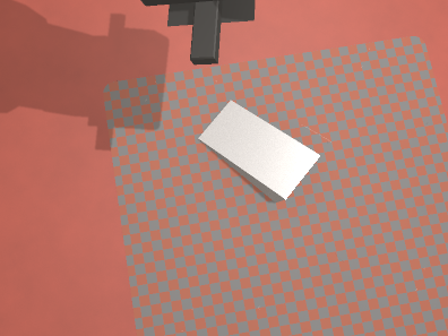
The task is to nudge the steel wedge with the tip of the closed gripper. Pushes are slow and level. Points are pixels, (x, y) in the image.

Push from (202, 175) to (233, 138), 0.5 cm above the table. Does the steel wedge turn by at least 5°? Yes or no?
Yes
